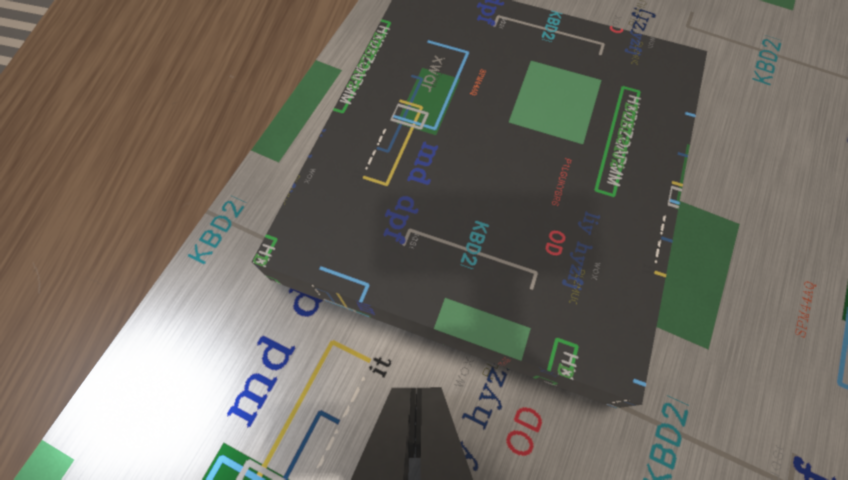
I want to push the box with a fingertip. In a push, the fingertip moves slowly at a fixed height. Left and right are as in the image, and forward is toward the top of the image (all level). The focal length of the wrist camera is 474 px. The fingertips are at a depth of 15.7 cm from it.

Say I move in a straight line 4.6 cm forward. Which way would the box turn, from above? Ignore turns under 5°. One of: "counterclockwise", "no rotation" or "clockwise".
clockwise

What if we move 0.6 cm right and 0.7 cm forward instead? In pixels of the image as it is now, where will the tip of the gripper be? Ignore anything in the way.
(435, 371)

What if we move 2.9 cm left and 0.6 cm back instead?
(327, 412)

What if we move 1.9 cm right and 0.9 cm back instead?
(475, 424)
